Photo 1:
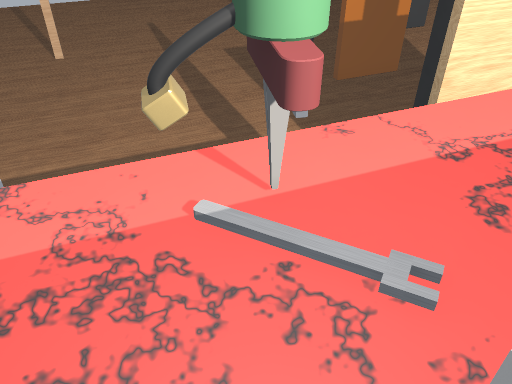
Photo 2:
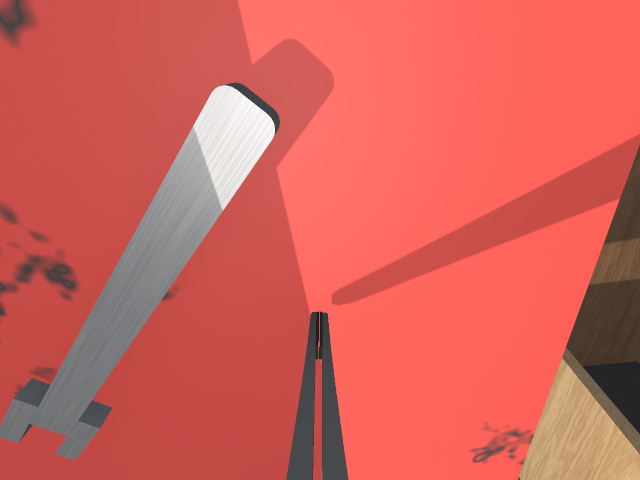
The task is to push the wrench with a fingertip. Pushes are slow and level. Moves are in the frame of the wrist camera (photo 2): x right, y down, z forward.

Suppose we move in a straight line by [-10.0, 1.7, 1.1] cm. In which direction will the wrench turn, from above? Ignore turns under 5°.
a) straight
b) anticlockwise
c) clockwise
a

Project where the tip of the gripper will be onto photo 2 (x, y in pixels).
[75, 351]
